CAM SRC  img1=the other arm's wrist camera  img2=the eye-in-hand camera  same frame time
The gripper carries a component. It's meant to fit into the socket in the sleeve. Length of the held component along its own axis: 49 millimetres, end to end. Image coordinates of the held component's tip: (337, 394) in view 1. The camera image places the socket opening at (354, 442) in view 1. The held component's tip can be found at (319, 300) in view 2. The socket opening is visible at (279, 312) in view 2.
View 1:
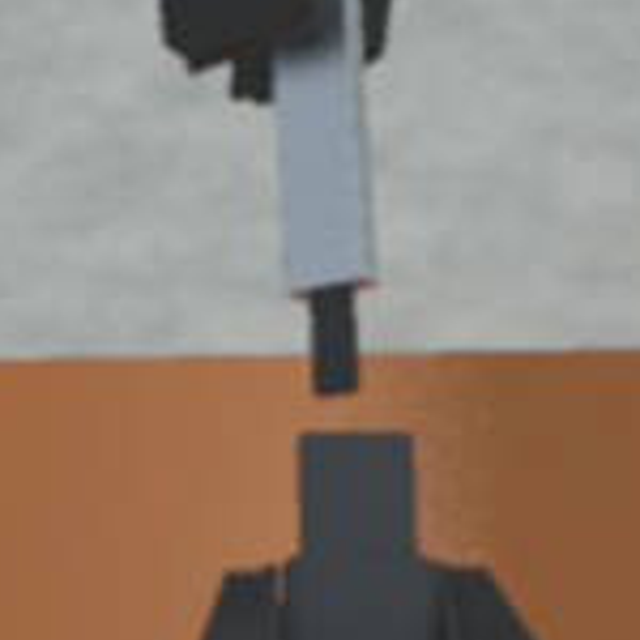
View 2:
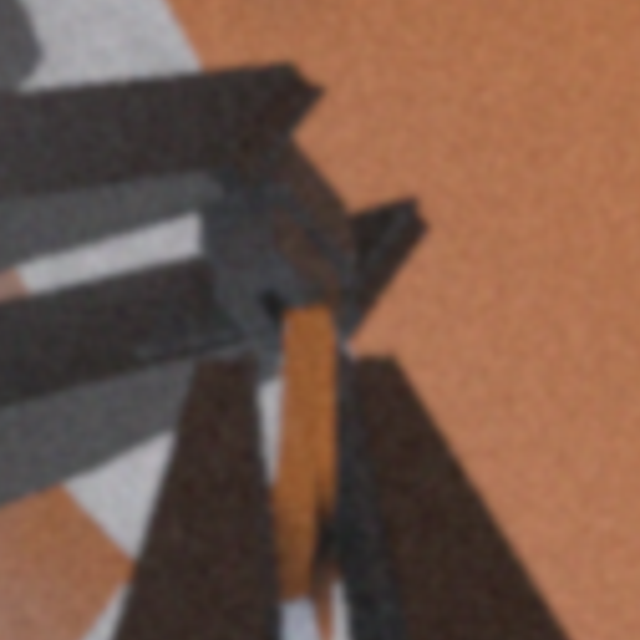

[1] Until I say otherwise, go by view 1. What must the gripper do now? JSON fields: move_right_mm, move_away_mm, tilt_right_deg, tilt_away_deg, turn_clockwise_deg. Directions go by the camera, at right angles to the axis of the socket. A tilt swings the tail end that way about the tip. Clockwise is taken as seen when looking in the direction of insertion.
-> {"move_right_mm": 1.3, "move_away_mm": -4.7, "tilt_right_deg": 2, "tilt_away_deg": 3, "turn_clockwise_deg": -26}

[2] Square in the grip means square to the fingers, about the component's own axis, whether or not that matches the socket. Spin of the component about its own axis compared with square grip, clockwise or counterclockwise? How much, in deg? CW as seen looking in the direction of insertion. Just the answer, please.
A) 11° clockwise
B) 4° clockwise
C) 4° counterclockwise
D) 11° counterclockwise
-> D
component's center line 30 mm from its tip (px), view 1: (318, 58)
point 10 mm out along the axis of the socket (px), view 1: (351, 323)
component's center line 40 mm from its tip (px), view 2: (301, 577)
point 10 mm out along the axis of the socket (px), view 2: (281, 370)
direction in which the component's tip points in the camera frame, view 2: [0.08, -0.35, 0.93]
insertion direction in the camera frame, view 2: [0.02, -0.35, 0.94]
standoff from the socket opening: 5.6 mm
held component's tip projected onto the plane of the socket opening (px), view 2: (317, 270)
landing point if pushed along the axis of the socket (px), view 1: (338, 460)
